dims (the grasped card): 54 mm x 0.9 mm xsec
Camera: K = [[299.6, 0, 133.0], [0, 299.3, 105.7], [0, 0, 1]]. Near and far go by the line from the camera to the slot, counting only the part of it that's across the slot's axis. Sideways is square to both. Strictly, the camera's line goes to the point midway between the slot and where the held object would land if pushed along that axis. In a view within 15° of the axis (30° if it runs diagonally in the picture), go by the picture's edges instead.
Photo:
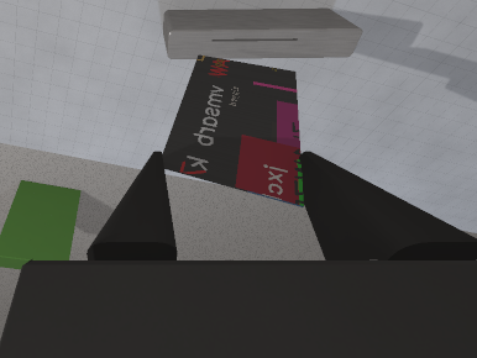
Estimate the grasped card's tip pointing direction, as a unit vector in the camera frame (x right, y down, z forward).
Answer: [0.34, -0.64, 0.69]
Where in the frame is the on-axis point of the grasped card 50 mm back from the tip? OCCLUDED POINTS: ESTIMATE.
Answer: [236, 121]
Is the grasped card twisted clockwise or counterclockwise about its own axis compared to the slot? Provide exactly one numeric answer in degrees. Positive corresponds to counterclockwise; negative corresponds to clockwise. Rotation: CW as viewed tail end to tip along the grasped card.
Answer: -1
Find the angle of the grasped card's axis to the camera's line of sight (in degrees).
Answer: 33 degrees
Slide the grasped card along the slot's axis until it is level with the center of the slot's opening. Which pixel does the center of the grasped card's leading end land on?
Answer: [233, 44]
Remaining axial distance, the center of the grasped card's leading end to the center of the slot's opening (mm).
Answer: 24.8 mm
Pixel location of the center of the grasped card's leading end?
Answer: [244, 63]
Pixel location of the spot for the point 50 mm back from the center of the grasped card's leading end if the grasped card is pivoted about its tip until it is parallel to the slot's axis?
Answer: [278, 117]
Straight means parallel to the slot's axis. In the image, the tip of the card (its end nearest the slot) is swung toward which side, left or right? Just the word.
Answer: right
